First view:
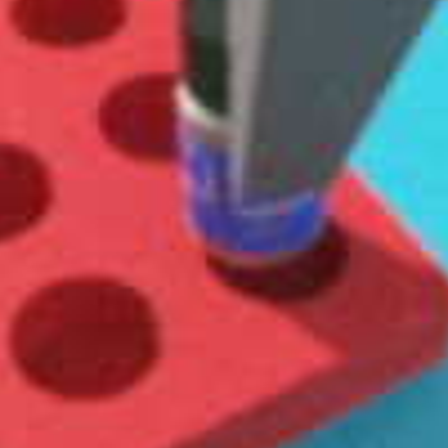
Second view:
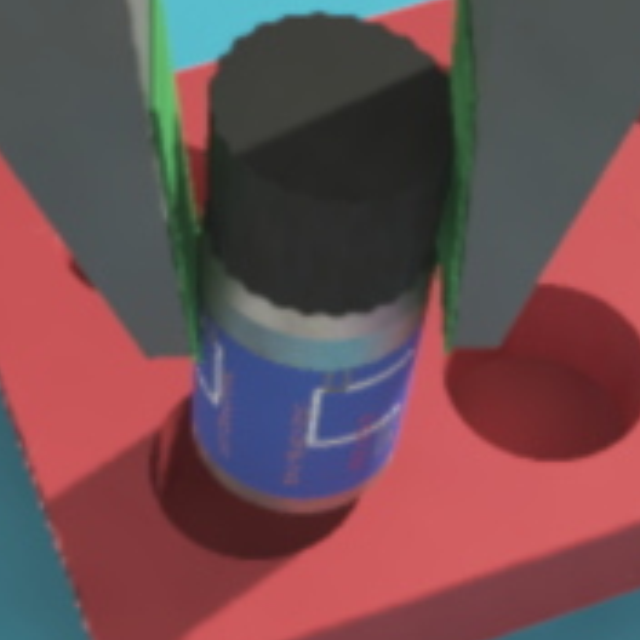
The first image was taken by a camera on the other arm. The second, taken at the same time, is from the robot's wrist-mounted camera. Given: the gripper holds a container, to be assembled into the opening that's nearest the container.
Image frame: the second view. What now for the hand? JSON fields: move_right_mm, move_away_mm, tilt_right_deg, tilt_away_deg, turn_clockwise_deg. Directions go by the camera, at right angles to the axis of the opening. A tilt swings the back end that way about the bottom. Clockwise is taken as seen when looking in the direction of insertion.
{"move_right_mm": -3.7, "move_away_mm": -2.1, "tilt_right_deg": -5, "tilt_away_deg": -3, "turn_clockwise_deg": 0}
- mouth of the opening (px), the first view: (275, 246)
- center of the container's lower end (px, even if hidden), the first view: (255, 225)
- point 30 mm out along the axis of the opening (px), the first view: (293, 101)
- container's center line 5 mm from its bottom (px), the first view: (255, 201)
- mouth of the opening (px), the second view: (257, 463)
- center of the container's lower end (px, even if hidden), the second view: (293, 438)
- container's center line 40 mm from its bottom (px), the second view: (335, 110)
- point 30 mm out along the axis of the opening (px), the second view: (244, 259)
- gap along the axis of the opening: 1 mm
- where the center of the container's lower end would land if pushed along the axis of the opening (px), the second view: (293, 444)
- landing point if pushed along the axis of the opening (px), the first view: (255, 230)
